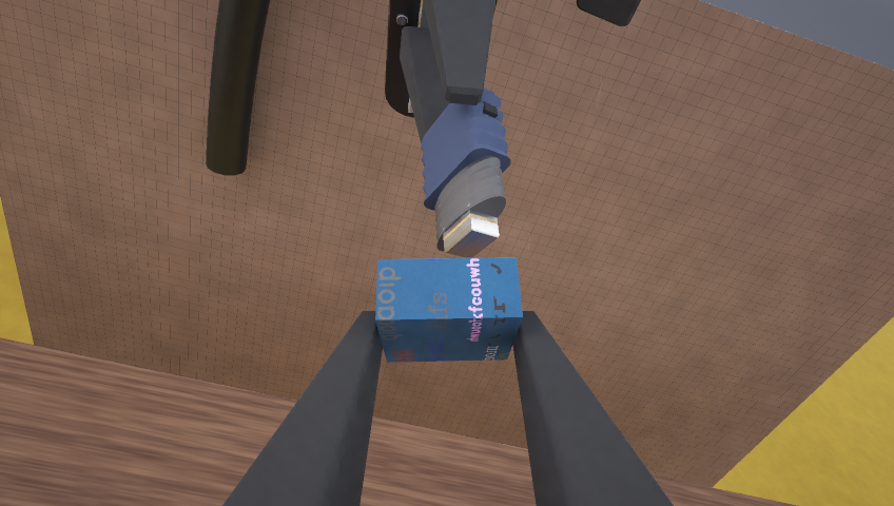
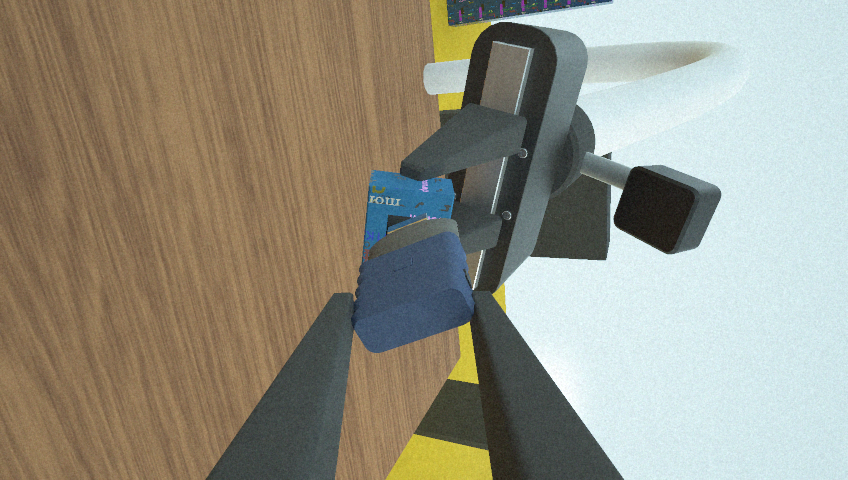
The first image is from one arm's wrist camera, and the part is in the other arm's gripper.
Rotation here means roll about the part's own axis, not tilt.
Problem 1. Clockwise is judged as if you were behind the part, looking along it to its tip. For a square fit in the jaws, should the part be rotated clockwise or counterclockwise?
Clockwise
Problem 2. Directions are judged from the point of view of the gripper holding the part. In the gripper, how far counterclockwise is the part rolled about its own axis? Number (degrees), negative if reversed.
23
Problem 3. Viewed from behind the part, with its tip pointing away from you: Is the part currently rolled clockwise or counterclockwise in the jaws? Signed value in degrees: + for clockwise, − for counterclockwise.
-23
